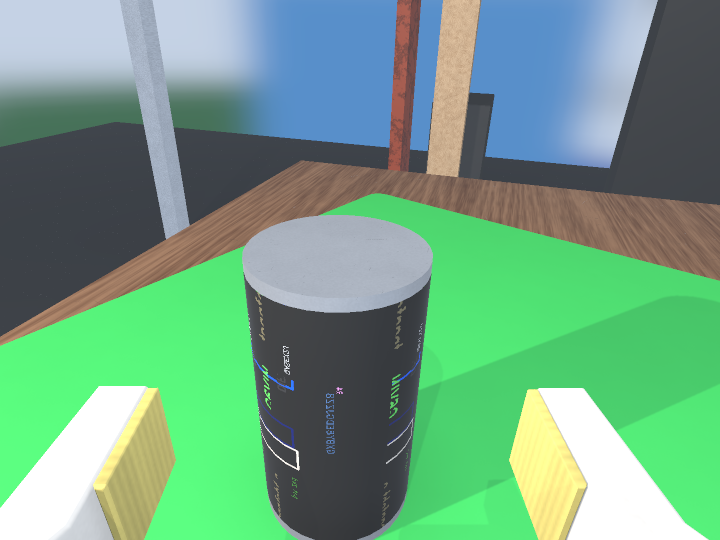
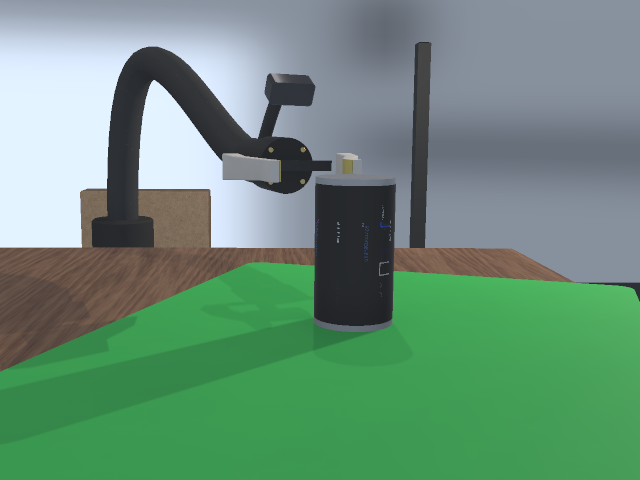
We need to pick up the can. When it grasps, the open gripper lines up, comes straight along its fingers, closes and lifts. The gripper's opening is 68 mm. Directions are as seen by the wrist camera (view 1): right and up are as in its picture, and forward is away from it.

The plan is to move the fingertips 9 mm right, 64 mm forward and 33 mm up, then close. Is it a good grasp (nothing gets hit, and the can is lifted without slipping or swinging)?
No.

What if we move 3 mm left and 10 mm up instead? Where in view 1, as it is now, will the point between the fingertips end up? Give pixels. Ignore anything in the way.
(330, 373)
